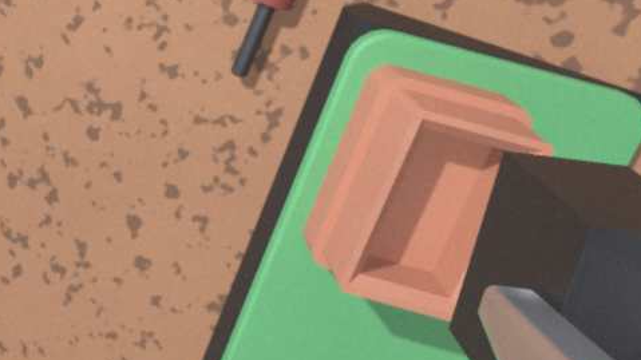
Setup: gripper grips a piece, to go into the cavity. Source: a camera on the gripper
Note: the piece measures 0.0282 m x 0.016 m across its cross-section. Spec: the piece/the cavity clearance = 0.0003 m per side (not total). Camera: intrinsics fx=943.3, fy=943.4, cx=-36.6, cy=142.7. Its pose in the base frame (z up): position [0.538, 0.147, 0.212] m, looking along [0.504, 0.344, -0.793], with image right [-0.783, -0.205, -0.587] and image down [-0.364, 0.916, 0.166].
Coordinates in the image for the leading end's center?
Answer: (533, 250)
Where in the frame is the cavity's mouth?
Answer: (442, 221)
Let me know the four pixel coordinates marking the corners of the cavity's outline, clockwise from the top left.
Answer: (429, 132), (527, 158), (454, 304), (362, 279)
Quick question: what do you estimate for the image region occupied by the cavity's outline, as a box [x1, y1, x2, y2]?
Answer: [362, 132, 527, 304]
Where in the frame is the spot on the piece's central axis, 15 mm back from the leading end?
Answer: (585, 303)
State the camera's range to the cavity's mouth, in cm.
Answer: 18.3 cm
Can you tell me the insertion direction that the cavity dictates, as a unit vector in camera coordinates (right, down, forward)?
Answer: [0.13, -0.34, 0.93]
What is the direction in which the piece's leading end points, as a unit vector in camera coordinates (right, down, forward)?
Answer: [0.13, -0.34, 0.93]
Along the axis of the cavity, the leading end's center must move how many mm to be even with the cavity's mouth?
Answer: 28.4 mm
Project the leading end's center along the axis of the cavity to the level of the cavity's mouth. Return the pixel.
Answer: (461, 175)
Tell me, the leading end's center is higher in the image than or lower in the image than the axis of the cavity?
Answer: Higher
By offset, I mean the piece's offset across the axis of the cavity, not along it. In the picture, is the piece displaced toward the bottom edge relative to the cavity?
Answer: No
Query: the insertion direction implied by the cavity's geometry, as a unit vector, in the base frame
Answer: [0.49, -0.02, -0.87]
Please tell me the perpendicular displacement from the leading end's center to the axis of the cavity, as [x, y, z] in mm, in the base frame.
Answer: [-0.1, 8.7, -0.2]
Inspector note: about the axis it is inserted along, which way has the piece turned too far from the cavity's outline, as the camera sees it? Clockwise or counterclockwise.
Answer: counterclockwise
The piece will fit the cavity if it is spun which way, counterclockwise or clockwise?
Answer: clockwise
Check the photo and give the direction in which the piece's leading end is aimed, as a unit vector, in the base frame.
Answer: [0.49, -0.02, -0.87]
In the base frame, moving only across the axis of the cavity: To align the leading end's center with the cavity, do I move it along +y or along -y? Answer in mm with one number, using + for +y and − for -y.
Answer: 8.7
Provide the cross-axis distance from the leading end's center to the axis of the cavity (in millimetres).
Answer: 8.7 mm
